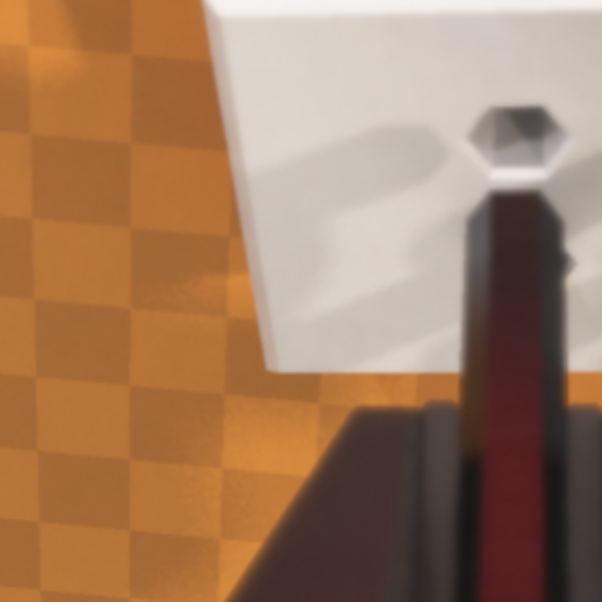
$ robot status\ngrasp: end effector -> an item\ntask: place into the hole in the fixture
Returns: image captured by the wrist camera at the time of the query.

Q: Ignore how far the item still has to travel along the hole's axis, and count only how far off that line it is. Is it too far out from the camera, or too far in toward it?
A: Too far in toward the camera, 3 mm.
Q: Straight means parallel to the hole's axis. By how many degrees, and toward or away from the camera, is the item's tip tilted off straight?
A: 3.7 degrees, away from the camera.
